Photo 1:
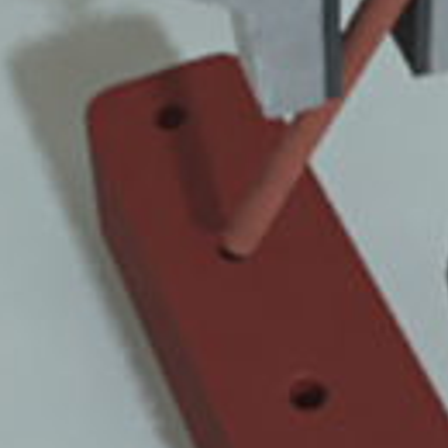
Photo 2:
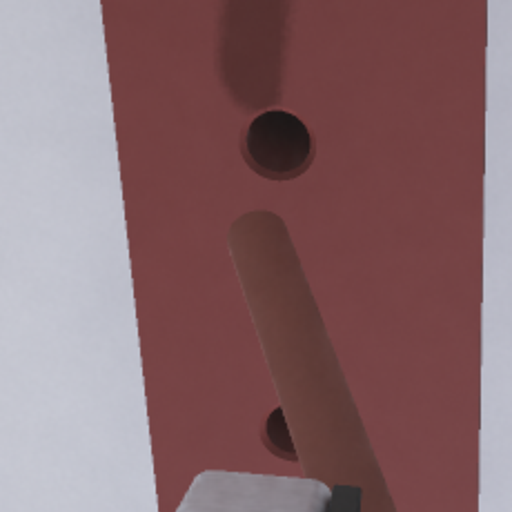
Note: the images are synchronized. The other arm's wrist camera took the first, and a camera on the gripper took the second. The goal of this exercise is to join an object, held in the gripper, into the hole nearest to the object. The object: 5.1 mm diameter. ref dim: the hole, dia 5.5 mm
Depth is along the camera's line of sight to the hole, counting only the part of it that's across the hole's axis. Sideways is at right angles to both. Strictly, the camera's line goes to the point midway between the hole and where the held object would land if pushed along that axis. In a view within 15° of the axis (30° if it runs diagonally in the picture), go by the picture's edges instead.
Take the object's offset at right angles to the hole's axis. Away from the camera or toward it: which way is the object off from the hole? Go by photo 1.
toward

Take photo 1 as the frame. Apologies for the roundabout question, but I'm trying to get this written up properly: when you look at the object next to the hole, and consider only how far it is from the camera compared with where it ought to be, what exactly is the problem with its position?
It's too close to the camera

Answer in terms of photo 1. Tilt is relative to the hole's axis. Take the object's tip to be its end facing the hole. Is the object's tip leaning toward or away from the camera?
It's leaning away from the camera.

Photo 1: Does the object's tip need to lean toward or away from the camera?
It needs to lean toward the camera.

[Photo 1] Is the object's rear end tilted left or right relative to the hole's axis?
Right

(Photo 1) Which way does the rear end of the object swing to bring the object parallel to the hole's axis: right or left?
Left
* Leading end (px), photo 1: [239, 241]
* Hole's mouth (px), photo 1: [233, 244]
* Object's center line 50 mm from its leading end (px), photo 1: [363, 34]
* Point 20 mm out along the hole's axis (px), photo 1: [230, 165]
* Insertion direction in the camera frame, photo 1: [0.07, 0.66, 0.75]
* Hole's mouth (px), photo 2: [277, 143]
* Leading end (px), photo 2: [257, 237]
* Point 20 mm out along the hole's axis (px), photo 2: [244, 240]
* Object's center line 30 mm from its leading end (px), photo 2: [340, 467]
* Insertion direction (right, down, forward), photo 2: [0.03, -0.54, 0.84]
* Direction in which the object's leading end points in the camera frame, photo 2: [-0.27, -0.64, 0.72]
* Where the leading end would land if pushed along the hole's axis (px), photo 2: [269, 200]
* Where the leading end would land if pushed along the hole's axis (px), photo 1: [240, 271]

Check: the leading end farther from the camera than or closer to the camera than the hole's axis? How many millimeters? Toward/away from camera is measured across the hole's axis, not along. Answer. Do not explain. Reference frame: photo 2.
Farther, 5.1 mm

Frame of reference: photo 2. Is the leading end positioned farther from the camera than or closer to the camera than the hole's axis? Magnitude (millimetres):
Farther, 5.1 mm
